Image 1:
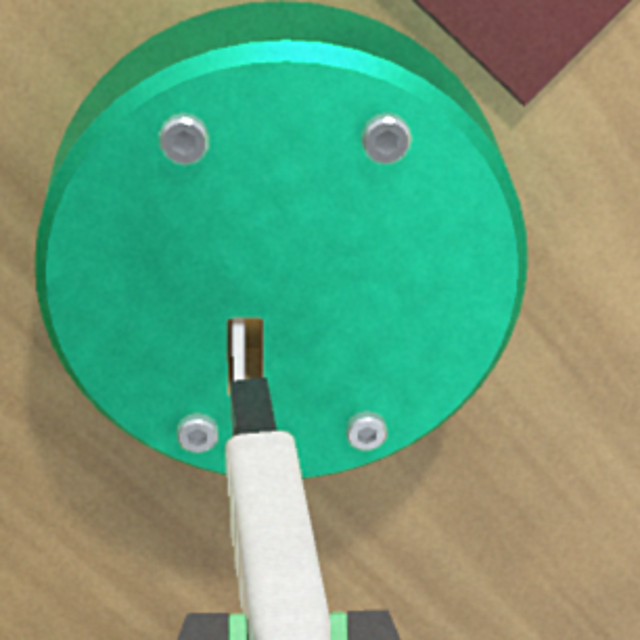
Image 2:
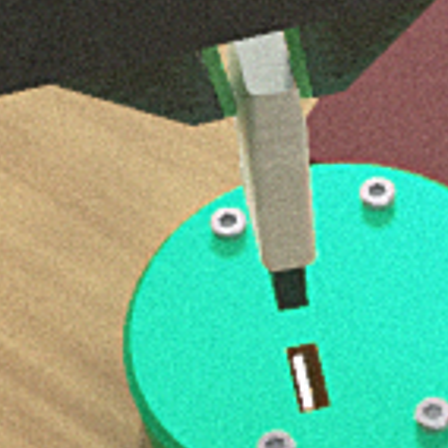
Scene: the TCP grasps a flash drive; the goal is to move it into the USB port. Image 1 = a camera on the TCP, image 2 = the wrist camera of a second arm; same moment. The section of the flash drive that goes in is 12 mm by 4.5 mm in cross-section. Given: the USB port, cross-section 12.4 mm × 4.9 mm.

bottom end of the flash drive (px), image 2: [285, 276]
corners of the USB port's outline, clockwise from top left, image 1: [226, 318], [263, 318], [263, 395], [228, 395]
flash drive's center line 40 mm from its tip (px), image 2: [265, 82]
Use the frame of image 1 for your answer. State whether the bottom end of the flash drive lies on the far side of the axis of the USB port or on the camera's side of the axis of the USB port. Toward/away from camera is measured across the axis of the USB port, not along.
camera's side
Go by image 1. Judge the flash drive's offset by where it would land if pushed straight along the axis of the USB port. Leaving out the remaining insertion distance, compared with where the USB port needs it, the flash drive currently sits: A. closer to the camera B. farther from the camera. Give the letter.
A
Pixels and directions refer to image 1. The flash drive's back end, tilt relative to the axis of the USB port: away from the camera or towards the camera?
away
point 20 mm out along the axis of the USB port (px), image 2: [286, 294]
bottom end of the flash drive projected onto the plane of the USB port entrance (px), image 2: [305, 355]
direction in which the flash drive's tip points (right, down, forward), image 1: [-0.13, -0.70, 0.70]
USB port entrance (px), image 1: [245, 358]
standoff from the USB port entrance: 19.1 mm
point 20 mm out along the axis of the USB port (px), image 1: [247, 447]
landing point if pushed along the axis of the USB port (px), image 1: [247, 332]
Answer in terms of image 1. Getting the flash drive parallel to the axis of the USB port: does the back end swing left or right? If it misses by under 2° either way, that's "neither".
left
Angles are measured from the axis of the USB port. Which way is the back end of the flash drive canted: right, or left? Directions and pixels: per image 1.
It's canted right.
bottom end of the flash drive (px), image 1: [249, 417]
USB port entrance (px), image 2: [308, 377]
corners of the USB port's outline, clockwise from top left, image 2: [285, 347], [316, 341], [331, 406], [299, 413]
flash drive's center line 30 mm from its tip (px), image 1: [280, 598]
